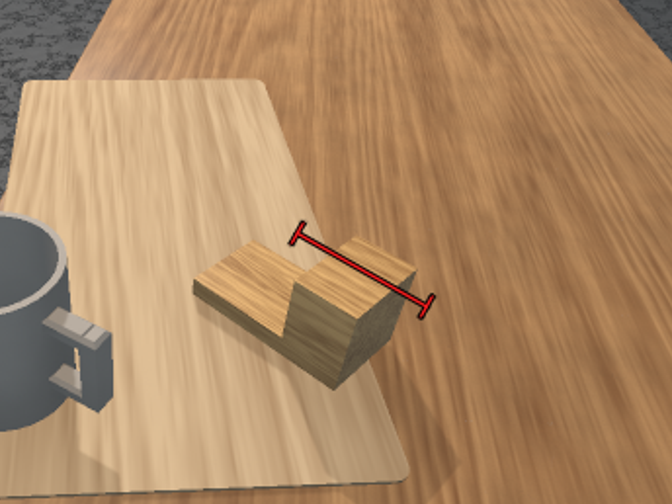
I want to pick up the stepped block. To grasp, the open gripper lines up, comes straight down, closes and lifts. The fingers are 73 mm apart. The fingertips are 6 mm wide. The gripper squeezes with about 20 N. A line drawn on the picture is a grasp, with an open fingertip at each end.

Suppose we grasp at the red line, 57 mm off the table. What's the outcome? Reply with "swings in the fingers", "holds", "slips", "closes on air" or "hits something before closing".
closes on air
